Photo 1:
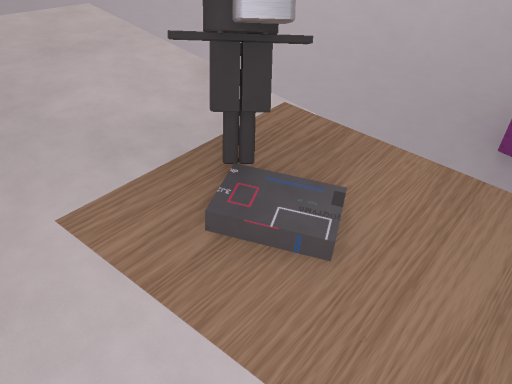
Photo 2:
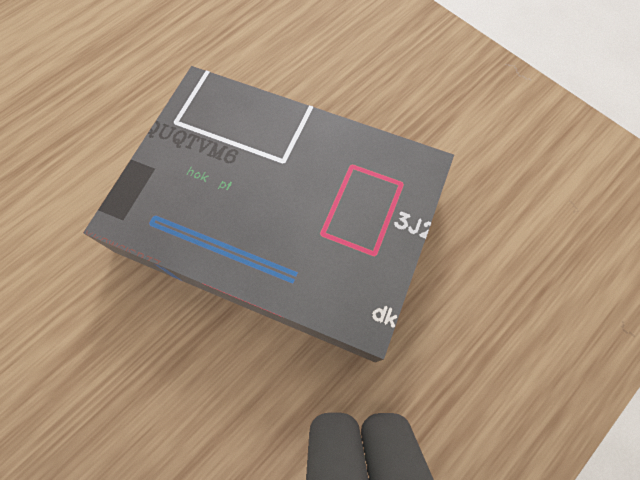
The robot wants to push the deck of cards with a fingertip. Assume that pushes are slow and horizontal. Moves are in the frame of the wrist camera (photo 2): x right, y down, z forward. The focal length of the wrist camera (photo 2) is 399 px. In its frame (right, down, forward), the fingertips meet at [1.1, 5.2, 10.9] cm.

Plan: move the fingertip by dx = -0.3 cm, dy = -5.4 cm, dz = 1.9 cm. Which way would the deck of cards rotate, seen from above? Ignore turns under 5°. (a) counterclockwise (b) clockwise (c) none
a

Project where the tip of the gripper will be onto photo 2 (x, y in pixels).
[343, 233]

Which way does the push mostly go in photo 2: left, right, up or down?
up

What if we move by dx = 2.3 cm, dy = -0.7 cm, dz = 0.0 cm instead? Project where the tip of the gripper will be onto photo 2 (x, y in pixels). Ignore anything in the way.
[443, 405]

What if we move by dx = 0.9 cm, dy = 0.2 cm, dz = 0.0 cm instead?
[391, 437]
